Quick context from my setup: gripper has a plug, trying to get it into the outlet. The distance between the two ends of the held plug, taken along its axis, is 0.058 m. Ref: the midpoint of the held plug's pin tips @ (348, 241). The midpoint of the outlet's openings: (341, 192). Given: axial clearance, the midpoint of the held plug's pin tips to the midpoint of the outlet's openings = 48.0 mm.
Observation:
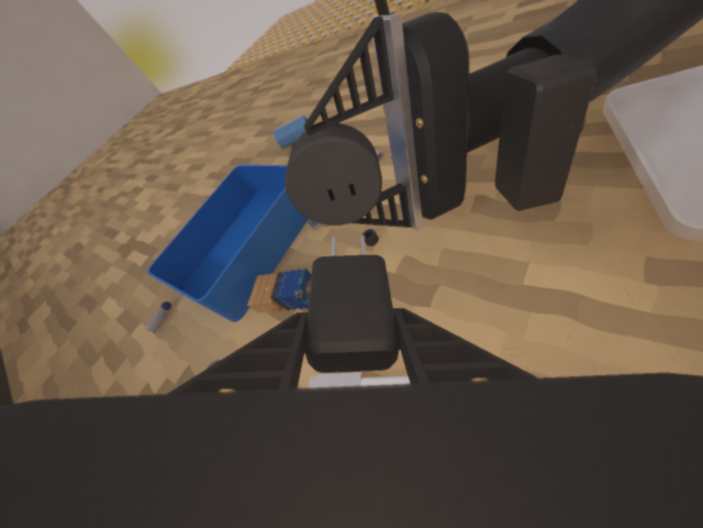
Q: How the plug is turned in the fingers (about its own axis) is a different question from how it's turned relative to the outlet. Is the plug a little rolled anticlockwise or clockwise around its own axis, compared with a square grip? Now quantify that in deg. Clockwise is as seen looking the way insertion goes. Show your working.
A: Across its tip, its midline runs from (332, 241) to (363, 240)
Square in the fingers, that would run from (332, 241) to (363, 240)
So it's rolled about 0°
Answer: 0°
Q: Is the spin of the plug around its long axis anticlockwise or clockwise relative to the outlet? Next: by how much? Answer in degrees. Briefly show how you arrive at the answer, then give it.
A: Across its tip, its midline runs from (332, 241) to (363, 240)
Matched to the outlet, that would run from (332, 244) to (363, 237)
So it's rolled about 13° clockwise
Answer: 13° clockwise
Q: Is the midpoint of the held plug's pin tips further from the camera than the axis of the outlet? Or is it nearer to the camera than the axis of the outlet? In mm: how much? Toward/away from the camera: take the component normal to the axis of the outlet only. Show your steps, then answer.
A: Tip at (348, 241), outlet at (341, 192)
Gap along the axis ≈ 48.0 mm
Pushed straight in, it lands at (345, 186)
Its miss has a component of 5.8 px nearer to the camera
Scale that way ≈ 1.56 px/mm
Offset = 5.8 / 1.56 = 3.7 mm
Answer: 3.7 mm nearer
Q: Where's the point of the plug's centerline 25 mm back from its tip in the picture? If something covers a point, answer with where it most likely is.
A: (349, 282)
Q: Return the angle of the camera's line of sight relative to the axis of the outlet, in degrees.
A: 31
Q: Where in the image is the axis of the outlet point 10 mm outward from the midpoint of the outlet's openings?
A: (341, 201)
